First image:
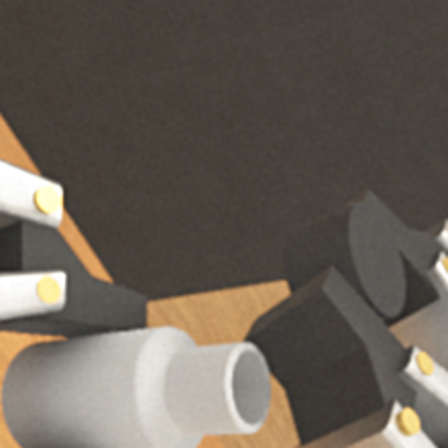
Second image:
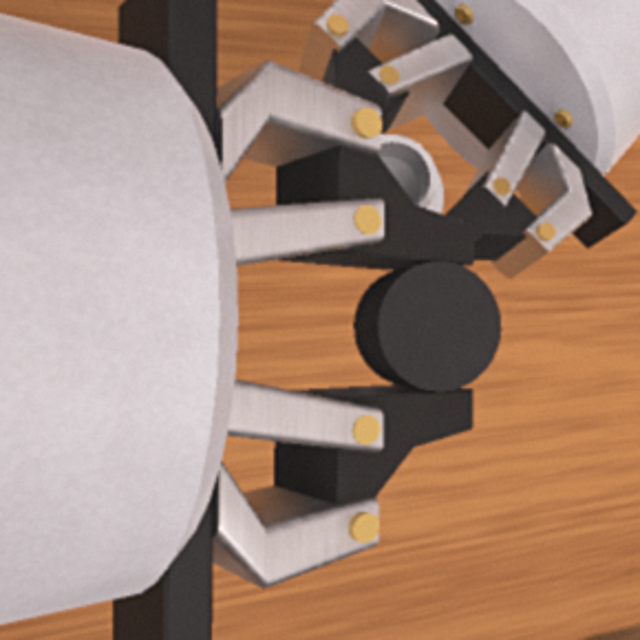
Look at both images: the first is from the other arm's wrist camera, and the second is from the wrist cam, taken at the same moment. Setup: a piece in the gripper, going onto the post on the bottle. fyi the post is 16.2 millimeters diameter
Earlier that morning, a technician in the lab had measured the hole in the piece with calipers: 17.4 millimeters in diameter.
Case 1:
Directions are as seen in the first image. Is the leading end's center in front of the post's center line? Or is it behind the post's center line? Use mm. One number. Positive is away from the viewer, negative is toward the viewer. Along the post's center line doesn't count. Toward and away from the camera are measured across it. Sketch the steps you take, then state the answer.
The first image: leading end at [314, 281], post at [250, 387]
The second image: leading end at [413, 327], post at [395, 176]
Let g be the gap along the axis, d the offset away from the first image's camera, and s the offset downward in the first image
s ≈ -18.5 mm
In the first image it looks 14.2 mm out along the axis: 0.87 g + 0.48 d + 0.04 s = 14.2
In the second image it looks -21.8 mm out along the axis: 0.25 g - 0.97 d + 0.06 s = -21.8
Solving: g = 4.7 mm, d = 22.5 mm
So: 22.5

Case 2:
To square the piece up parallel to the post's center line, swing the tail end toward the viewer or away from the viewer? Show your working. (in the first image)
If it were straight, the piece would be seen about 67° from end-on
It's seen about 62° from end-on
Its tail end leans 67 - 62 = 5° toward the viewer, so its leading end points away from the viewer
So: Away

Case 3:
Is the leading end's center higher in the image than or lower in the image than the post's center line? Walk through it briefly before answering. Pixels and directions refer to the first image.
Leading end at [314, 281], post at [250, 387]
Gap along the axis ≈ 4.6 mm
Pushed straight on, it lands at [293, 284]
Its miss has a component of 97.7 px toward the top of the picture
Scale that way ≈ 5.27 px/mm
Offset = 97.7 / 5.27 = 18.5 mm
So: Higher

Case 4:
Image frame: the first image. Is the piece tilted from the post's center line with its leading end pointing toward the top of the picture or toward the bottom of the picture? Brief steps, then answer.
Leading end at [314, 281]
10 mm back along its center line: [358, 266]
If it were straight, that would be at [362, 275]
The difference has a component of 8.8 px toward the top of the picture
At about 5.26 px/mm, that's 8.8 / 5.26 = 1.7 mm
Its tail end leans asin(1.7 / 10) = 10° that way, so its leading end points toward the bottom of the picture
So: Down
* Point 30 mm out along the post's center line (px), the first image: [417, 377]
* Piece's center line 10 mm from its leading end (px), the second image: [433, 326]
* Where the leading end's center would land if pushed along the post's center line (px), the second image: [409, 327]
